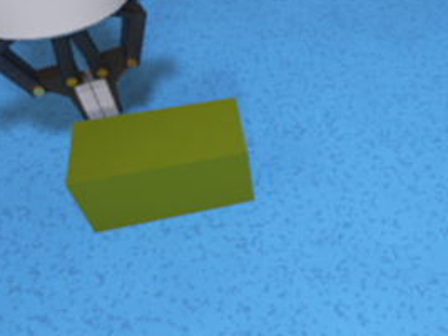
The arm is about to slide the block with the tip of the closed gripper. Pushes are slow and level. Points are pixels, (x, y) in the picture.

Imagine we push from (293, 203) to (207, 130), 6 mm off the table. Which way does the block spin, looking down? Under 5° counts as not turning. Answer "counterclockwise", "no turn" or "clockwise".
counterclockwise
